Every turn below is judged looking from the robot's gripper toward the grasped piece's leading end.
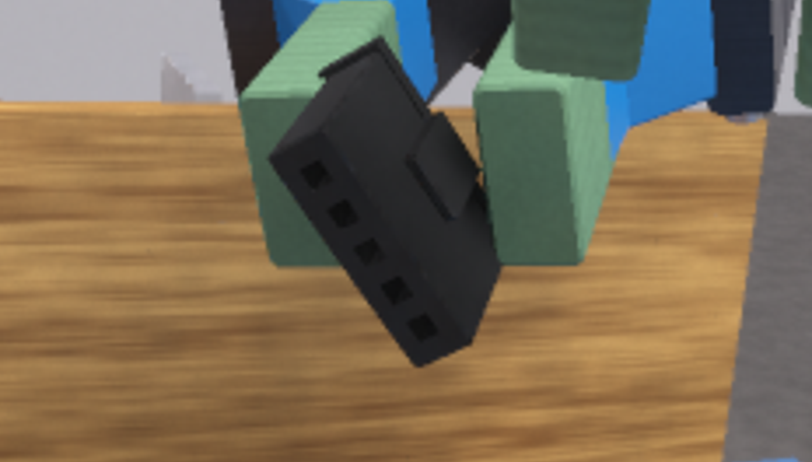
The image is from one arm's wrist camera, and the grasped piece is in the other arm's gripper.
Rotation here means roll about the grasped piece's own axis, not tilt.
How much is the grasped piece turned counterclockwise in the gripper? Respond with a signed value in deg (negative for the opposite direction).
-26
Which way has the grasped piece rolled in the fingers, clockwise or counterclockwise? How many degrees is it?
Clockwise, 26 deg
